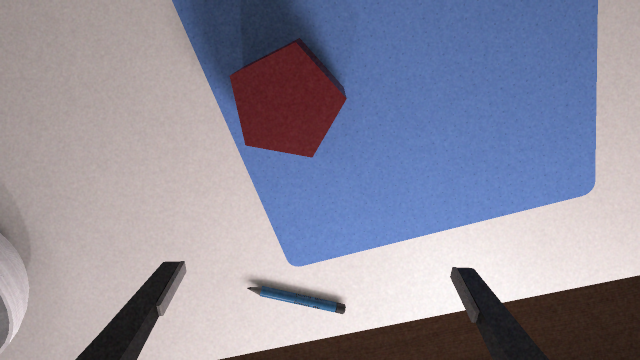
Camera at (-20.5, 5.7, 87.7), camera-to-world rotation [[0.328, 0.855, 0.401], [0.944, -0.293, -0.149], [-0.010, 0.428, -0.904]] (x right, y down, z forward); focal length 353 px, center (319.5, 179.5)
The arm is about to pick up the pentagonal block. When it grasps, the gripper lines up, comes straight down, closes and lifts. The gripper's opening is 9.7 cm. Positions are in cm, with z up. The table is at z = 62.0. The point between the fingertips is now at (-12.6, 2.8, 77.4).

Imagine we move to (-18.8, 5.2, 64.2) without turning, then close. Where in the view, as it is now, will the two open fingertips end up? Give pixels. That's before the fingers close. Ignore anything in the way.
(245, 43) and (401, 46)

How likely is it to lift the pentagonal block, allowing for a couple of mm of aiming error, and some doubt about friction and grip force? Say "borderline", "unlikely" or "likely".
unlikely

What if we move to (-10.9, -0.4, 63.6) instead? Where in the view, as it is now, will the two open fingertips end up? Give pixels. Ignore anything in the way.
(223, 174) and (352, 177)

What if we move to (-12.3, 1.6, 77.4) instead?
(161, 280) and (420, 285)
